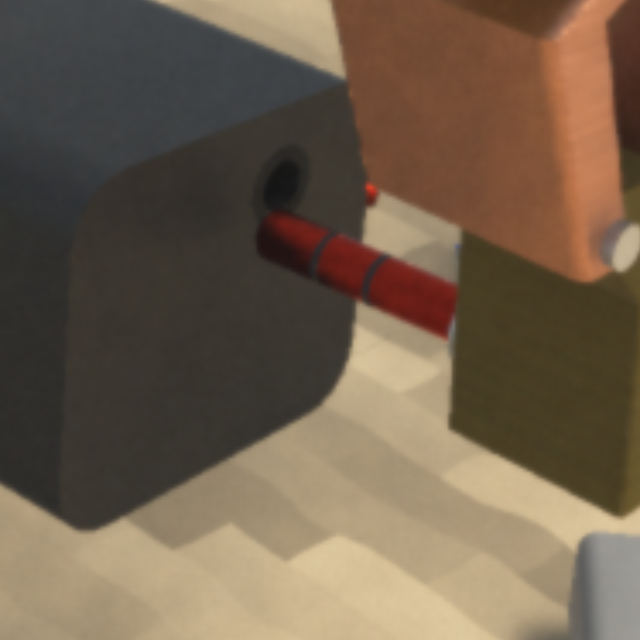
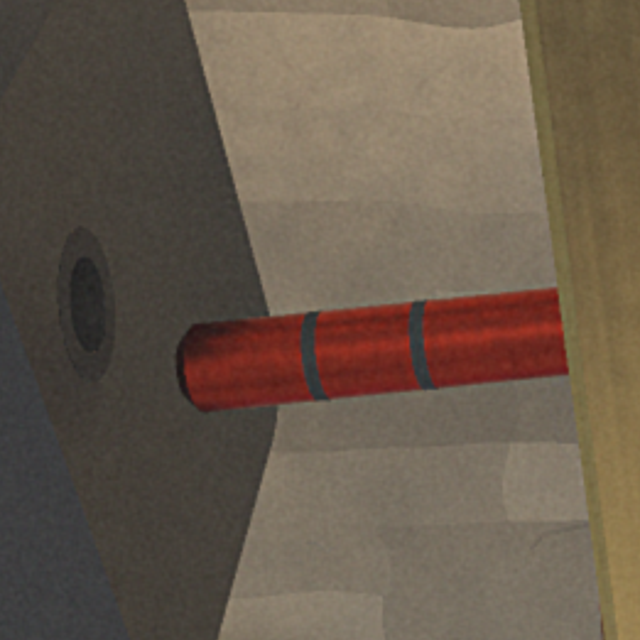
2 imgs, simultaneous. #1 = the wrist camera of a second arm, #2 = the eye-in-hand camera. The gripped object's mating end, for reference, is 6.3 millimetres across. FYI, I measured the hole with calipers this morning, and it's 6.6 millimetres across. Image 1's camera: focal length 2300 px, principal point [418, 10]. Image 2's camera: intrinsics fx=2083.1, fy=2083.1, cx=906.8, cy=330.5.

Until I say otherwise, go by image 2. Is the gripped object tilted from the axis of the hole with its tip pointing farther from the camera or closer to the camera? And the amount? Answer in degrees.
farther, 1.3 degrees
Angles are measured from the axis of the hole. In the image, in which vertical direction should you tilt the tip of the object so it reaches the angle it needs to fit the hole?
Up
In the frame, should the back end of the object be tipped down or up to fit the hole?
down
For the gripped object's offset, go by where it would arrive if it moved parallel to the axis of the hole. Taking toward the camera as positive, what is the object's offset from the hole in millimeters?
-6 mm
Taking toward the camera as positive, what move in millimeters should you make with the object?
6 mm
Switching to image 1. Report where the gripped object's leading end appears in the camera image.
[267, 230]
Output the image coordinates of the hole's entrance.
[281, 185]
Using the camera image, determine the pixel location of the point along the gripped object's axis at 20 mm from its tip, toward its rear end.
[402, 290]
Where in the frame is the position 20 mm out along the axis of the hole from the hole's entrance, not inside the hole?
[409, 244]
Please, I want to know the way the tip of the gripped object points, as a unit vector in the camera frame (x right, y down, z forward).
[-0.81, -0.29, 0.52]
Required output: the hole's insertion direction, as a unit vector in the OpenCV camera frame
[-0.78, -0.30, 0.55]
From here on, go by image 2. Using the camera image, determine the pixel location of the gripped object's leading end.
[186, 369]
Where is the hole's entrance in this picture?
[87, 304]
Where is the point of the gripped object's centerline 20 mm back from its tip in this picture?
[469, 340]
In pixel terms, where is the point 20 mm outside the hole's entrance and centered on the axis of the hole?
[384, 285]
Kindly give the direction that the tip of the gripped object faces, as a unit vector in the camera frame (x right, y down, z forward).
[-0.99, 0.10, -0.01]
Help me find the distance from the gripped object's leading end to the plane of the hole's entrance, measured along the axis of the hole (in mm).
5 mm
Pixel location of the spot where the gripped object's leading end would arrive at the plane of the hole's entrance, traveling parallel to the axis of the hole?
[122, 373]
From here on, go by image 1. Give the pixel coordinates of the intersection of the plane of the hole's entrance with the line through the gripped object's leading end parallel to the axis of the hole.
[239, 217]
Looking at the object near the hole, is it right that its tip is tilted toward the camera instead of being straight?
Yes
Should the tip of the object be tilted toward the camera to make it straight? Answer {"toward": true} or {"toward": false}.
{"toward": false}
